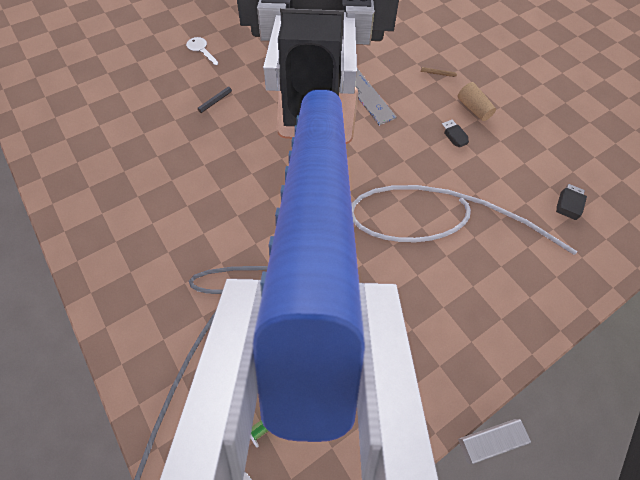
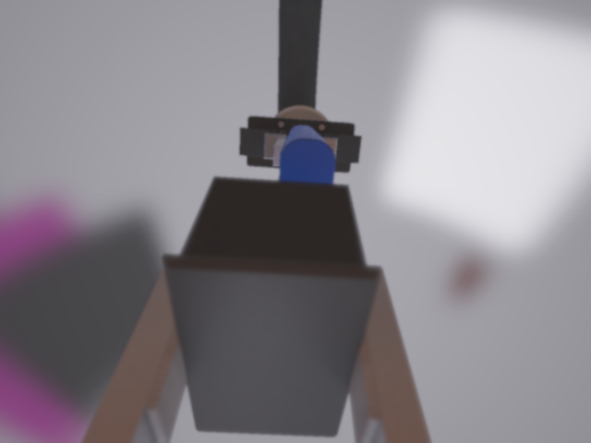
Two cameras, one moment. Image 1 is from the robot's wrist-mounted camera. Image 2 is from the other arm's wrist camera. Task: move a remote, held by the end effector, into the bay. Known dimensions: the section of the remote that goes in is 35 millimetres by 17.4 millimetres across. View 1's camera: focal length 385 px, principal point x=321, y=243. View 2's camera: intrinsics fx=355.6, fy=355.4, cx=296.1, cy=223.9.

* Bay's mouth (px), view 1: x=309, y=87
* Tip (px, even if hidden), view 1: x=321, y=131
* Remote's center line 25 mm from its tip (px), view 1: x=320, y=153
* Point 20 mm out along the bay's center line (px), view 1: x=306, y=111
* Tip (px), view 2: x=305, y=194
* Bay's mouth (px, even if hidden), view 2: x=277, y=263
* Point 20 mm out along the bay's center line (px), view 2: x=281, y=218
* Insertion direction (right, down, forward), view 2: [-0.01, 0.57, -0.82]
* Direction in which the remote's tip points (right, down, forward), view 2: [0.00, 0.30, -0.95]
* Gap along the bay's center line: 32.5 mm
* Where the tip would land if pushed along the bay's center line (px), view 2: x=306, y=262
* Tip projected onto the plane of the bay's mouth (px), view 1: x=323, y=90

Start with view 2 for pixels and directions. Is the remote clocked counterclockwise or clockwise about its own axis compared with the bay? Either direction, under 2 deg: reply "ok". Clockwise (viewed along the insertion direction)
ok

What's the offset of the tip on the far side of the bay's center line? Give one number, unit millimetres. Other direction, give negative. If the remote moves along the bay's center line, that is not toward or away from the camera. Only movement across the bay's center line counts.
-0.7

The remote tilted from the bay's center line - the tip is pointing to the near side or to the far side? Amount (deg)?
Near side, 18 deg

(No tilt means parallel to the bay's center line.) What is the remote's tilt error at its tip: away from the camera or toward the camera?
The tip is off by 18° toward the camera.

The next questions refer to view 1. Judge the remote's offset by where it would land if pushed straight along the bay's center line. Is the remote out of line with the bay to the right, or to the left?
right
